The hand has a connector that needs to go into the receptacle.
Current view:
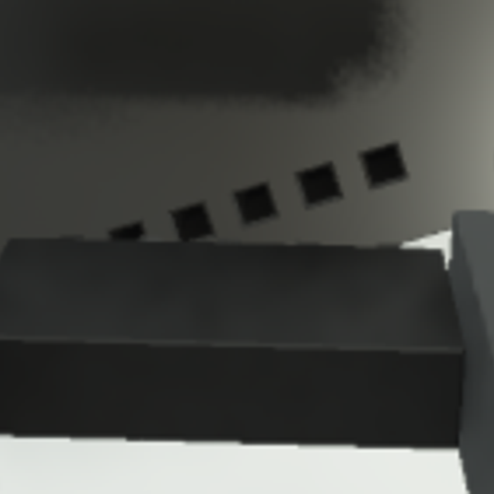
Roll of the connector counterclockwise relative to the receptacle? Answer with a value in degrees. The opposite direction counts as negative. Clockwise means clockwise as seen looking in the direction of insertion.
-19
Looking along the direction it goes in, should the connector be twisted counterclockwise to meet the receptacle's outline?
Yes.
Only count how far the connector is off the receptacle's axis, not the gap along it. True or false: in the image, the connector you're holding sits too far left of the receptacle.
True
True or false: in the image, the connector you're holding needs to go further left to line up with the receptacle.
False
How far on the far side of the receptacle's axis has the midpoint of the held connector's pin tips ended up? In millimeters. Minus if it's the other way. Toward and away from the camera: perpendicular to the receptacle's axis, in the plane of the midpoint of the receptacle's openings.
-4.5
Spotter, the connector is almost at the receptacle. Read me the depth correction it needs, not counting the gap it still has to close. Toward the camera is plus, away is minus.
-4.5 mm
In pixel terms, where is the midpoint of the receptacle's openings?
[254, 205]
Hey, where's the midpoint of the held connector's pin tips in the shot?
[229, 250]
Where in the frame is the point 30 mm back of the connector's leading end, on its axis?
[214, 356]
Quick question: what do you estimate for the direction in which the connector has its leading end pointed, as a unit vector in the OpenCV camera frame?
[0.06, -0.36, 0.93]
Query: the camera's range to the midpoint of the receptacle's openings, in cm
21.2 cm
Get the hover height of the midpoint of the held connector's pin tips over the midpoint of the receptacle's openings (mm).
32.4 mm
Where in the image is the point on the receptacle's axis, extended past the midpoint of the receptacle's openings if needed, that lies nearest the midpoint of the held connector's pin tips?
[245, 294]
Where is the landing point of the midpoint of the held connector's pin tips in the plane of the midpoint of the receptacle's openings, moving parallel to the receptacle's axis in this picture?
[241, 166]
